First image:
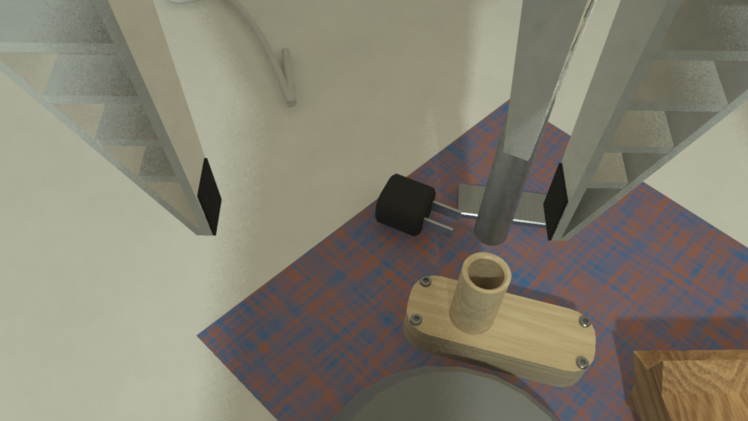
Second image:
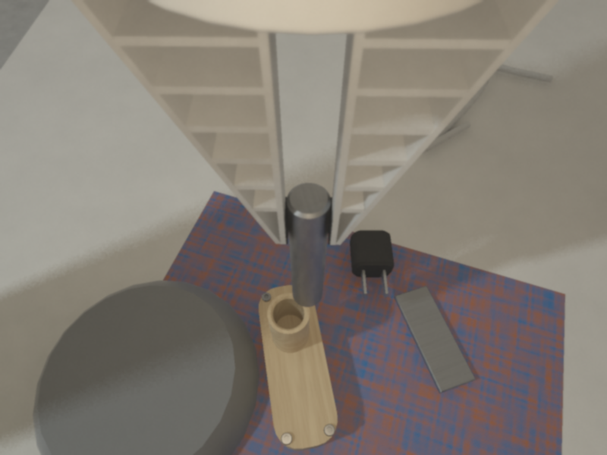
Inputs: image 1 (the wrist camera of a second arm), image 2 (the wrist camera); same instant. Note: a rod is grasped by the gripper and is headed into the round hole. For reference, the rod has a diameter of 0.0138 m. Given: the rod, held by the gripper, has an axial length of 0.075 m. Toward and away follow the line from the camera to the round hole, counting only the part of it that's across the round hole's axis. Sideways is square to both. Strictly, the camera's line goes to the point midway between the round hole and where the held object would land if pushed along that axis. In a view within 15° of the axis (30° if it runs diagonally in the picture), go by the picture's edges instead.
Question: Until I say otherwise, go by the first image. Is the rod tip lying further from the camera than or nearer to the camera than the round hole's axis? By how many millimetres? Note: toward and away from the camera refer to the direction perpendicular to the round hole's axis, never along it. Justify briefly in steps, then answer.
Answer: The first image: leading end at [490, 233], round hole at [486, 272]
The second image: leading end at [307, 293], round hole at [288, 312]
Let g be the gap along the axis, d the offset away from the first image's camera, and s the offset to the right in the first image
s ≈ -3.9 mm
In the first image it looks 15.4 mm out along the axis: 0.59 g + 0.8 d + 0.01 s = 15.4
In the second image it looks 9.4 mm across the axis (right is positive): 1.0 d - 0.04 s = 9.4
Solving: g = 13.6 mm, d = 9.2 mm
Final answer: Further, 9.2 mm
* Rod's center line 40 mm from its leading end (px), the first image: [511, 167]
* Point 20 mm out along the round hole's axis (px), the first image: [496, 244]
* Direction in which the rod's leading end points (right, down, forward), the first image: [-0.06, 0.63, 0.77]
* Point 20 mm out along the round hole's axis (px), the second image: [287, 297]
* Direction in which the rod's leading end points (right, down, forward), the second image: [0.00, 0.53, 0.85]
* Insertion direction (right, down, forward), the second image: [0.00, 0.52, 0.85]
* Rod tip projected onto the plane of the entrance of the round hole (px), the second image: [307, 304]
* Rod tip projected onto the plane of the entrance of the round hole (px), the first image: [483, 252]
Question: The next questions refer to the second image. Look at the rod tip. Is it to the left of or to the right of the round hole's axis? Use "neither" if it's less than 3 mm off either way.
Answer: Right
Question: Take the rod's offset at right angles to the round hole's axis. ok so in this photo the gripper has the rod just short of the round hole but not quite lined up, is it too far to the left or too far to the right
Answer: too far to the right
